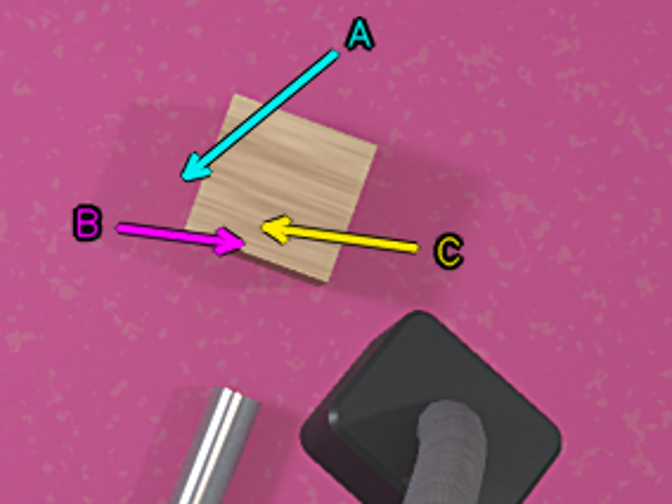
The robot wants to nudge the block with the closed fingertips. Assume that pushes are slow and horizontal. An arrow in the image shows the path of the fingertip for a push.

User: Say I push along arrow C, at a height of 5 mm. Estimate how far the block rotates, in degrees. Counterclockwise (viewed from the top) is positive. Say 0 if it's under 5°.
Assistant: -28
